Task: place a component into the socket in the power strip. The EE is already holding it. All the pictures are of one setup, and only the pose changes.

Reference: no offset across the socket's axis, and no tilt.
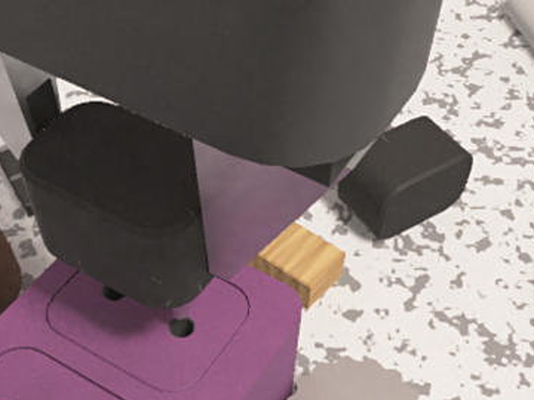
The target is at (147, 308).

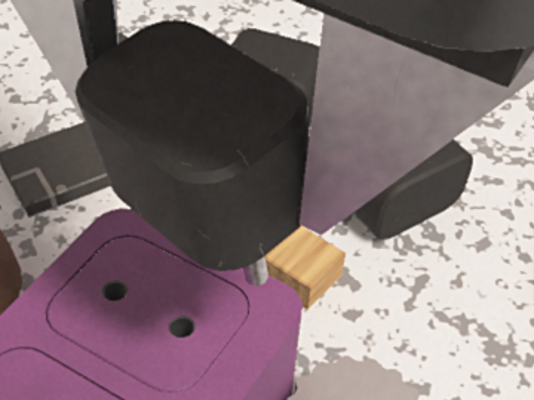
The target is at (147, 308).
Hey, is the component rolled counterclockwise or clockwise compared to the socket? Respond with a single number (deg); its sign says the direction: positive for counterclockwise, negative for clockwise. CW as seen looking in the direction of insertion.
-15.5
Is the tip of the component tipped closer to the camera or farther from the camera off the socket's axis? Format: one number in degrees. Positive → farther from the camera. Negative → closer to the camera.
0.3
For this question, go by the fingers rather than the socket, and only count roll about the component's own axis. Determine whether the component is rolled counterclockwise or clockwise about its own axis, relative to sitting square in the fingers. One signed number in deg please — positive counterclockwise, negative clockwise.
-15.0
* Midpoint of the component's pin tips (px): (224, 251)
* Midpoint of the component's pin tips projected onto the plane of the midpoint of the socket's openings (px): (225, 327)

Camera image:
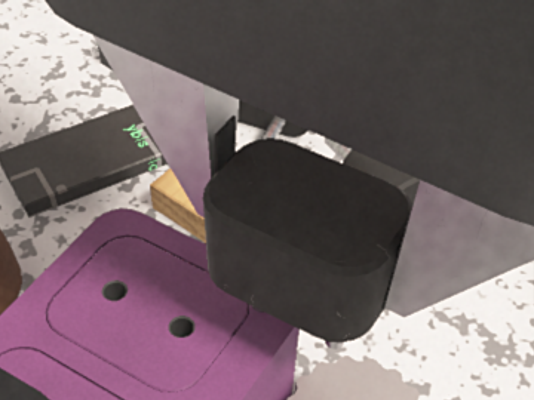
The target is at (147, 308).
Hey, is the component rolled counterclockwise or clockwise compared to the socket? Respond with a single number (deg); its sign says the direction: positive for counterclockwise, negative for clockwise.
0.0
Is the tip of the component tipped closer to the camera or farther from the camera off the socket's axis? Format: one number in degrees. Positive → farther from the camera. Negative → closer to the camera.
-0.7
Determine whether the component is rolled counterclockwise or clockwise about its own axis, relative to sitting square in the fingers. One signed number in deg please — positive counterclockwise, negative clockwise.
0.0
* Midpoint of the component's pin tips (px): (297, 323)
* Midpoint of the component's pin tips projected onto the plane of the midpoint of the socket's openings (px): (297, 324)

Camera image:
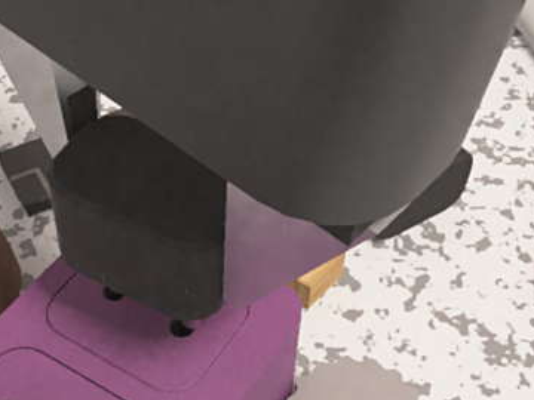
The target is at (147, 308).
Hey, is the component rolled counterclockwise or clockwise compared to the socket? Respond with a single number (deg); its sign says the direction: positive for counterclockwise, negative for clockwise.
5.2
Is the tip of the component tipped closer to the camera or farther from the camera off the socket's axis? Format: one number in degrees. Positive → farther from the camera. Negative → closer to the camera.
1.1
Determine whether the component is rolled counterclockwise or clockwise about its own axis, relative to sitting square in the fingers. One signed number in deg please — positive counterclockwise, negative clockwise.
13.2
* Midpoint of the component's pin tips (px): (154, 303)
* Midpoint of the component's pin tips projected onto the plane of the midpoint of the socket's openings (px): (155, 311)

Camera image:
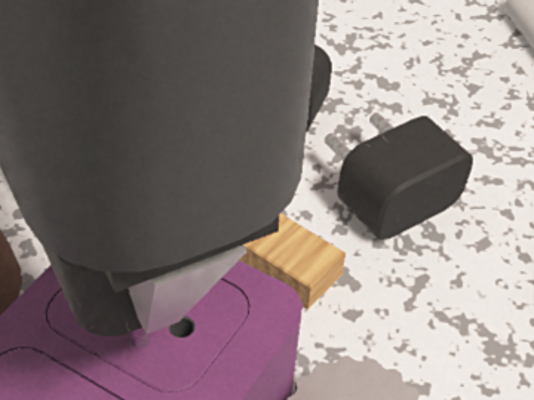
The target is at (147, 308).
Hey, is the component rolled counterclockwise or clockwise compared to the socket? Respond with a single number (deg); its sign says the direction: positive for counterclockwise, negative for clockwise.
-31.6
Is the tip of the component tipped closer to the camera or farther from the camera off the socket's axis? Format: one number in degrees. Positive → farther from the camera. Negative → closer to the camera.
0.0
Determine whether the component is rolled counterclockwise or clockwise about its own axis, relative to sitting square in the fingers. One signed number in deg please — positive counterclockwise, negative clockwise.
0.0
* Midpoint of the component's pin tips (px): (125, 310)
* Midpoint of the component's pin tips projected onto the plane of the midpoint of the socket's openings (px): (125, 310)
